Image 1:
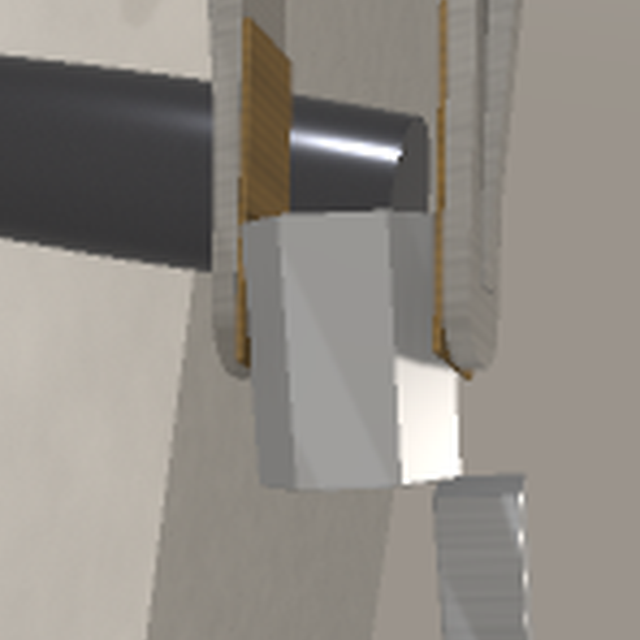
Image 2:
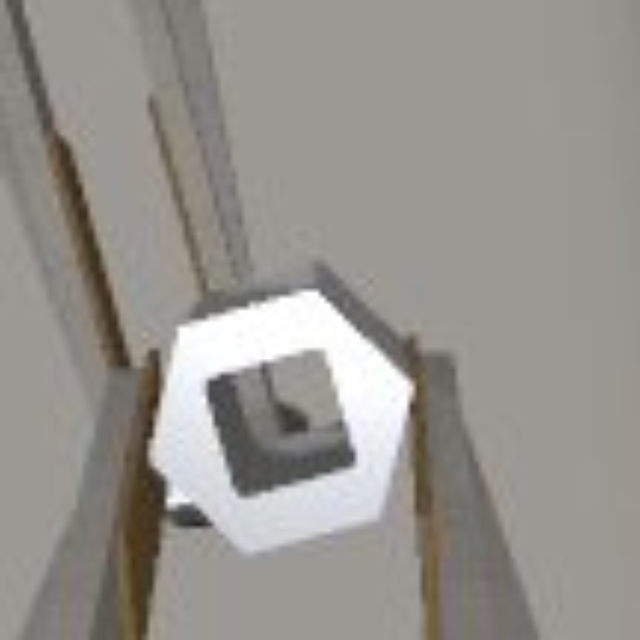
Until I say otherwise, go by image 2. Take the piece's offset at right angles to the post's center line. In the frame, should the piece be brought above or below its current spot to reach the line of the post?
Below
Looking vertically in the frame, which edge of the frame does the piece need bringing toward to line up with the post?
The bottom edge
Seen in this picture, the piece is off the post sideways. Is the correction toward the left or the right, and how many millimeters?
Toward the left, 11.3 mm
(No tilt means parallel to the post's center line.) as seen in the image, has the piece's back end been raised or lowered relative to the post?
it's been lowered.
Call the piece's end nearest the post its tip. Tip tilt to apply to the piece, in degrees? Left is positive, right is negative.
-2°
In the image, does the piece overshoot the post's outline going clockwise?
No.
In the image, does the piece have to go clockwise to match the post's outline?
Yes.
